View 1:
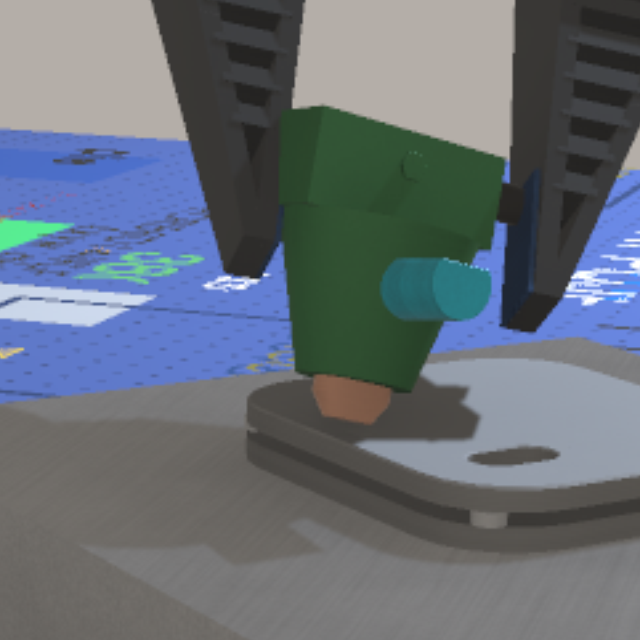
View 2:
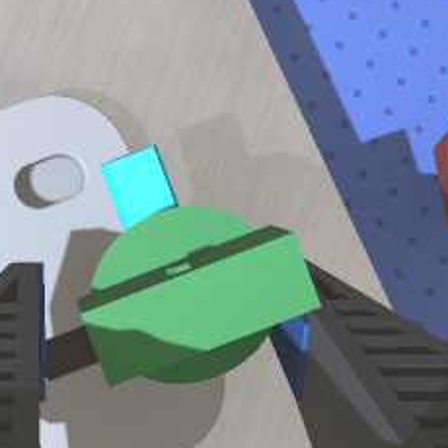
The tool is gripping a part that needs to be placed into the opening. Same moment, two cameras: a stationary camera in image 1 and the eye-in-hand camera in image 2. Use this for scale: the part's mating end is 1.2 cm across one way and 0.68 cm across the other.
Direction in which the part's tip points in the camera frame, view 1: [-0.17, 0.99, -0.02]

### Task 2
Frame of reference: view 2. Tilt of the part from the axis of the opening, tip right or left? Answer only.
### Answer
Right

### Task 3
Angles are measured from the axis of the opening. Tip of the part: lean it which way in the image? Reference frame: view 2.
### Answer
Left
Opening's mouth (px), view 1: [512, 455]
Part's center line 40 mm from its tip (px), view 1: [393, 145]

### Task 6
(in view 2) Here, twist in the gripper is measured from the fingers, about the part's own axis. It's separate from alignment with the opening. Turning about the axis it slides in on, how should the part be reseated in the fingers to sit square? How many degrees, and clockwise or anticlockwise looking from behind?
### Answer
20.6 degrees clockwise
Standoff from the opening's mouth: 1 mm

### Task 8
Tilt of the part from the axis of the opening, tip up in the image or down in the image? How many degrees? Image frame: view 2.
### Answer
Up, 15.4°

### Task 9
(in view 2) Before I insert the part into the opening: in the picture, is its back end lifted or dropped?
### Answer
Dropped
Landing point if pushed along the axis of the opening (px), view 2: [160, 273]
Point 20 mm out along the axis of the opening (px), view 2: [76, 152]
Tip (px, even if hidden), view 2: [162, 272]
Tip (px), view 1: [346, 420]

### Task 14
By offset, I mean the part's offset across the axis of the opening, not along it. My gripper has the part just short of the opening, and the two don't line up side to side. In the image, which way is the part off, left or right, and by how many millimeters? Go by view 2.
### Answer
Right, 21 mm

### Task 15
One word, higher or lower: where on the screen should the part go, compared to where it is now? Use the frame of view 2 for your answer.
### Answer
higher

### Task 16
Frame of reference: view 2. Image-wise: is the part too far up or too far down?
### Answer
Too far down
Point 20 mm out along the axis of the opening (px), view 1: [517, 313]
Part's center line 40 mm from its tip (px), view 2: [199, 308]
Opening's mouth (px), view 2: [50, 180]
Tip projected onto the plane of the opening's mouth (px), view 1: [346, 429]

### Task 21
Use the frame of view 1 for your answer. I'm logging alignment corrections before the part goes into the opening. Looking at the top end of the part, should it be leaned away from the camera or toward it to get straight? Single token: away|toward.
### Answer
toward

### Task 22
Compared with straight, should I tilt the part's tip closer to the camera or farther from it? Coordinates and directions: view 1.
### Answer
Farther from the camera.

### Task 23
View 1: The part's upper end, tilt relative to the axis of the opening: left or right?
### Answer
Right

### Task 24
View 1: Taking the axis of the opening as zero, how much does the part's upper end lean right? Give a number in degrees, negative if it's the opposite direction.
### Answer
7.9
